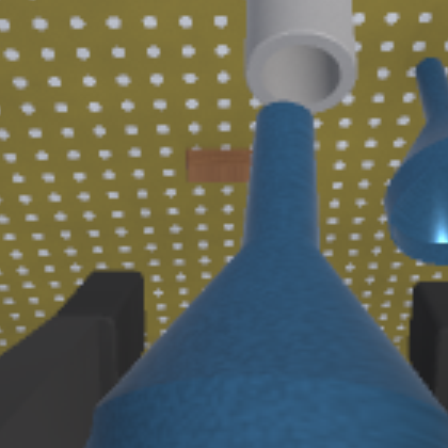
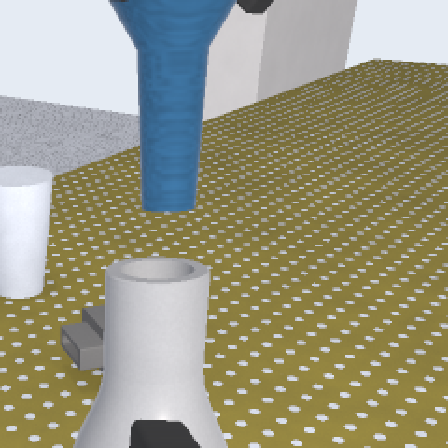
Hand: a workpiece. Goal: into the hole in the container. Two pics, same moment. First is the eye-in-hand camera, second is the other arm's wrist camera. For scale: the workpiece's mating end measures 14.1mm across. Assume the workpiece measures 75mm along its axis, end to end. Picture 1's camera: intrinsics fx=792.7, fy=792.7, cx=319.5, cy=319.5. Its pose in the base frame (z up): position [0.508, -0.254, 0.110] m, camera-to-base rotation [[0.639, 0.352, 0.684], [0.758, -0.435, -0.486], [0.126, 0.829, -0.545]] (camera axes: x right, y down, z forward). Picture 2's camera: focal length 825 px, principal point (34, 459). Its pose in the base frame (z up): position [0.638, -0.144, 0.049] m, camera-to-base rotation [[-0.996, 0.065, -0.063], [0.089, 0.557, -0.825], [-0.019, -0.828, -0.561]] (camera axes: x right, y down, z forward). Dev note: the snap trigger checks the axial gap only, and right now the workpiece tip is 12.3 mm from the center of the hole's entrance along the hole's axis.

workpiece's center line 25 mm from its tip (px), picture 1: (281, 230)

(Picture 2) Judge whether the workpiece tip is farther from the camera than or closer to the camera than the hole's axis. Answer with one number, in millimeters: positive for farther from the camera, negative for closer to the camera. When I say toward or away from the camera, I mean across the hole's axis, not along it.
+2.9

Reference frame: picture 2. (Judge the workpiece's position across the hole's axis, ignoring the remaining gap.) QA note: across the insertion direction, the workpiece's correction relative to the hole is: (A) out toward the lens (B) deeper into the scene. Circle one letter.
A
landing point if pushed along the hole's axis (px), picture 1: (284, 75)
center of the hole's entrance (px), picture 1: (301, 76)
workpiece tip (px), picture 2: (168, 208)

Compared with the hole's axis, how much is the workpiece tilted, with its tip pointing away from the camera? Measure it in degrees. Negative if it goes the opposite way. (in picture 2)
-3

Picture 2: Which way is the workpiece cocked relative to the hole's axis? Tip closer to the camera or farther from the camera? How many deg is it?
3 deg closer
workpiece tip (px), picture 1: (285, 121)
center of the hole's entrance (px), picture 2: (157, 269)

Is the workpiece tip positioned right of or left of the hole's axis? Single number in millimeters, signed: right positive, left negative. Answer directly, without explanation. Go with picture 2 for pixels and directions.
+1.9

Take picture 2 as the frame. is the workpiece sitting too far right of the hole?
yes
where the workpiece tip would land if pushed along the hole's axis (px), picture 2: (165, 265)
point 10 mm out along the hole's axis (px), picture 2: (158, 222)
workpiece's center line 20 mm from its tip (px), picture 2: (171, 105)
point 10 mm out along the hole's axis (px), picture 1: (302, 113)

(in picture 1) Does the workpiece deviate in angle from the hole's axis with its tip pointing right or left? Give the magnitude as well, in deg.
2 deg right

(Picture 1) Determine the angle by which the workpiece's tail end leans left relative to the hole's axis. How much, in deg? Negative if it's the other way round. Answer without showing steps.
+2

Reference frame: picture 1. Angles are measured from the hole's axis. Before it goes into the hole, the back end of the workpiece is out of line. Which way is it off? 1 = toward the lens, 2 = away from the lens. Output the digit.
2

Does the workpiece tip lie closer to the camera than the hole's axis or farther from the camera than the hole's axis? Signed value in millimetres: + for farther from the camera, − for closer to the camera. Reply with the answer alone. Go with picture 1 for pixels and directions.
-0.3

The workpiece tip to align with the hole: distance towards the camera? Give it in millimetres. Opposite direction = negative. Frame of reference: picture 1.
-0.3
